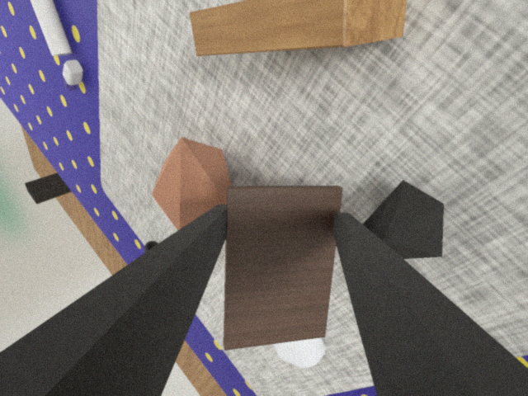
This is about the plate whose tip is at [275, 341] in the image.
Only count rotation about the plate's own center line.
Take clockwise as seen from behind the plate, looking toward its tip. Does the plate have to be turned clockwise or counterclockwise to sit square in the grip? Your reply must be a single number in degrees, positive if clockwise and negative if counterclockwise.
+18
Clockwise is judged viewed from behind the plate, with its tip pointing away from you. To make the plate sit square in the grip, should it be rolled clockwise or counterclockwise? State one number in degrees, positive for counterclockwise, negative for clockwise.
-18
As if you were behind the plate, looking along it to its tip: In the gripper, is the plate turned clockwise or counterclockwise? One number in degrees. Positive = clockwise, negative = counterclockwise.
-18
